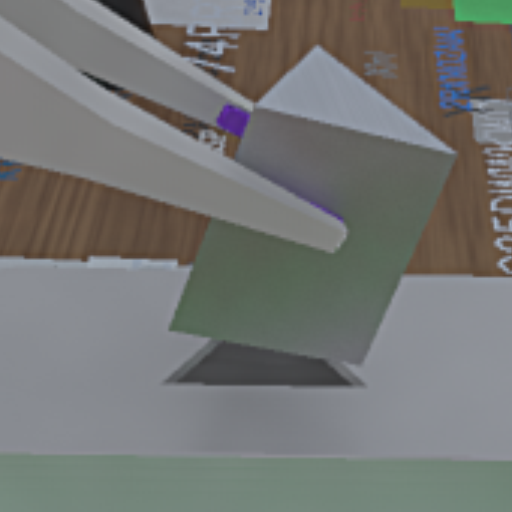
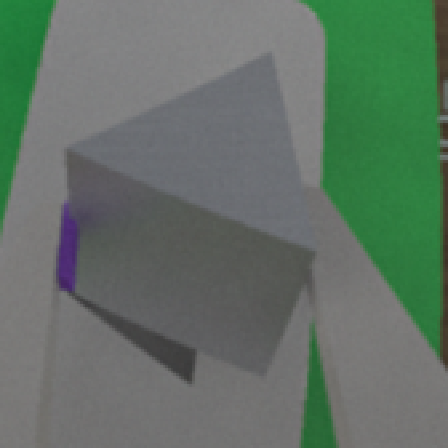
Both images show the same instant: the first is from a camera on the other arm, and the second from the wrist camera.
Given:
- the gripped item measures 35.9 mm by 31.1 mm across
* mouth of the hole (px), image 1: (264, 353)
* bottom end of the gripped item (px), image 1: (255, 314)
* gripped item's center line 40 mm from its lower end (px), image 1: (336, 119)
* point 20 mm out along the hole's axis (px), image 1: (268, 258)
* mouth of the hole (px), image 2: (148, 287)
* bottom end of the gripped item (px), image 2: (192, 291)
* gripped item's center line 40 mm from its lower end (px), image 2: (215, 161)
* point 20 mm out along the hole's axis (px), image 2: (148, 267)
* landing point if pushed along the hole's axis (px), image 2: (189, 303)
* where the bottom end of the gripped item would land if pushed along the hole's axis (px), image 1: (253, 377)
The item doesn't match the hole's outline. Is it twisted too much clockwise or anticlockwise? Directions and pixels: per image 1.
anticlockwise
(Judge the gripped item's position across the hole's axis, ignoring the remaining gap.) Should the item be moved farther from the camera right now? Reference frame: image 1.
Yes
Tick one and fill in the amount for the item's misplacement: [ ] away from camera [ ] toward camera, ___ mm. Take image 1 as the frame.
Toward camera, 8.2 mm
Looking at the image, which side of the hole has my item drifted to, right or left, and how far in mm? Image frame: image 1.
Left, 1.9 mm
